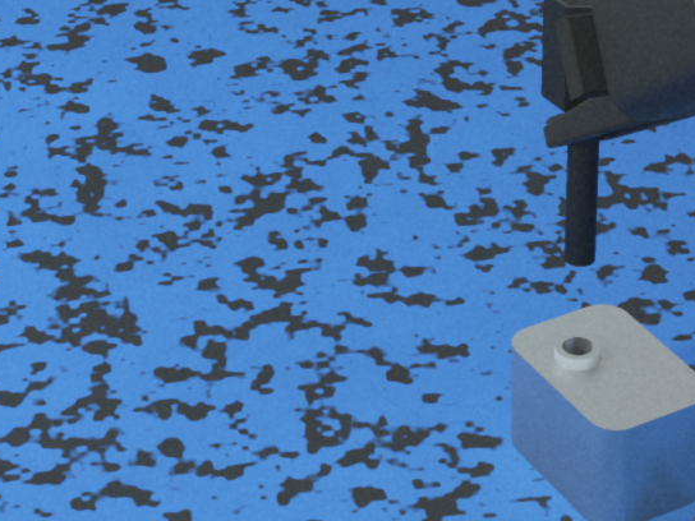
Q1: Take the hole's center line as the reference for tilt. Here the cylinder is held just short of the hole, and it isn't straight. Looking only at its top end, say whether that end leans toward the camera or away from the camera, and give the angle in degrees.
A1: Away from the camera, 4°

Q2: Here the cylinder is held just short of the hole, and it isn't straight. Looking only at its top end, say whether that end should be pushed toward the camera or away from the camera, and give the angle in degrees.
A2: Toward the camera, 4°
